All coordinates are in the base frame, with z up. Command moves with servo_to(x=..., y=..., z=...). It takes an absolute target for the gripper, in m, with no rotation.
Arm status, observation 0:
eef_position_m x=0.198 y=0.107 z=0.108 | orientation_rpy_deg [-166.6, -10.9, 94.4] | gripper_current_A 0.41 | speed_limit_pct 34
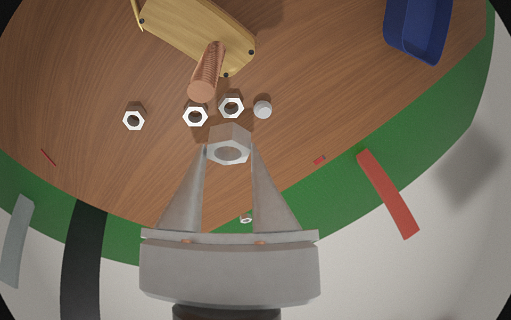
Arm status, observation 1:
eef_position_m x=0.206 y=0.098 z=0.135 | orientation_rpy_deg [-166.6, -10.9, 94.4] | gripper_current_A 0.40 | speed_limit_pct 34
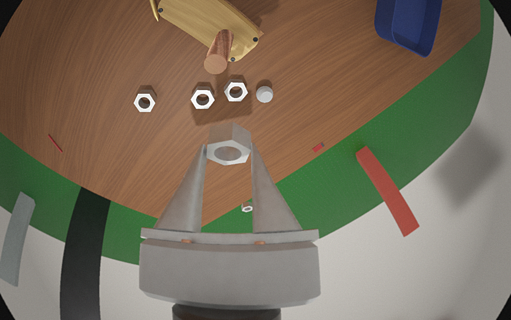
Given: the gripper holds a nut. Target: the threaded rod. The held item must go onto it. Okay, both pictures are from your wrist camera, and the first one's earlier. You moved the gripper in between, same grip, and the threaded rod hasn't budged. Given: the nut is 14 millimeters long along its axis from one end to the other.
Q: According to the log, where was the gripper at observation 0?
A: x=0.198 y=0.107 z=0.108
